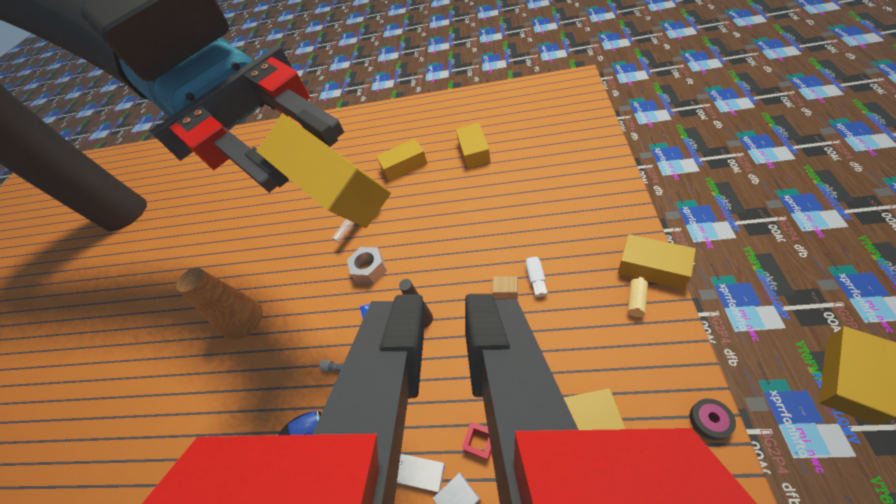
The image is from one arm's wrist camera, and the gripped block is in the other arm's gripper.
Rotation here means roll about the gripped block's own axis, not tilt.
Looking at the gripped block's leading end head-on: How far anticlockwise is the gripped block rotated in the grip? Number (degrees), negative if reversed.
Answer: 21

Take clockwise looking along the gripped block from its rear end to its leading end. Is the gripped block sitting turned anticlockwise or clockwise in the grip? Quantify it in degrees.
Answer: clockwise, 21 deg

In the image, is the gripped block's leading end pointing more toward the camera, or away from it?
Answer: toward

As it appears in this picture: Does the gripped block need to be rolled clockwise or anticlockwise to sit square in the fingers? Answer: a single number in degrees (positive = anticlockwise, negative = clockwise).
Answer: -21

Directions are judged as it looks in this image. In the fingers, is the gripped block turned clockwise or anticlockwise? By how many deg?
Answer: anticlockwise, 21 deg
